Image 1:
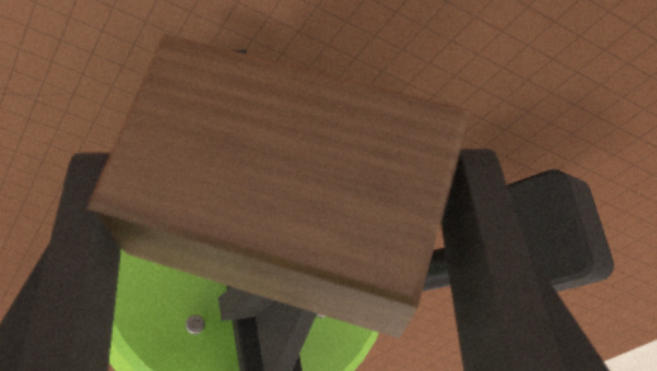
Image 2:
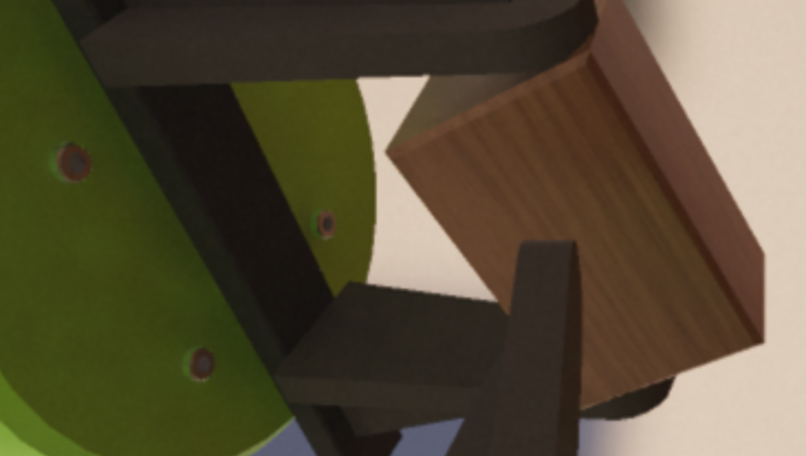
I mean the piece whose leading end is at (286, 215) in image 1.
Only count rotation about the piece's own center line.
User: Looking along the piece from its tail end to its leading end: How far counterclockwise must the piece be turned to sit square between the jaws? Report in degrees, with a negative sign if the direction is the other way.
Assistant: 19.0
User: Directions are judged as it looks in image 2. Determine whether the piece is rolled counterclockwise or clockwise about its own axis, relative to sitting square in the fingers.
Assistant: Counterclockwise
